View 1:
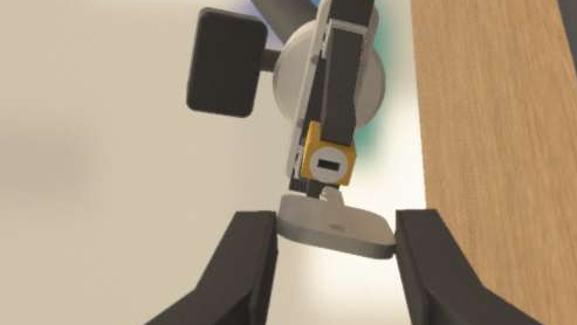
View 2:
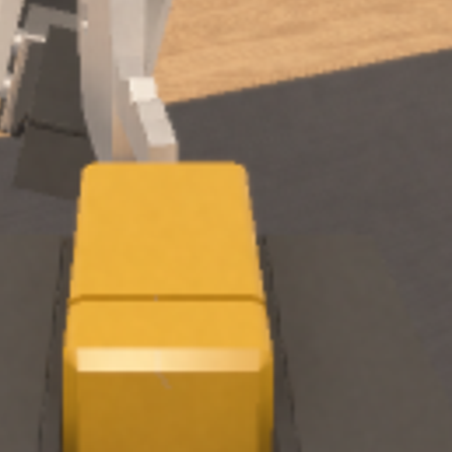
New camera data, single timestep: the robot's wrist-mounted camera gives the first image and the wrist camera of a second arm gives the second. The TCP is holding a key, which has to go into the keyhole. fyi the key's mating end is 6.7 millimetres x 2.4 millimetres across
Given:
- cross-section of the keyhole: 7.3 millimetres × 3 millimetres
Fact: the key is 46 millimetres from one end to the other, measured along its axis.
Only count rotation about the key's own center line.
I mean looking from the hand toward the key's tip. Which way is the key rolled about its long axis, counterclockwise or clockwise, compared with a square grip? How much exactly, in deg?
14 deg clockwise
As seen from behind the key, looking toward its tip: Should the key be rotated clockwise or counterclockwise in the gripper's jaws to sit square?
Counterclockwise
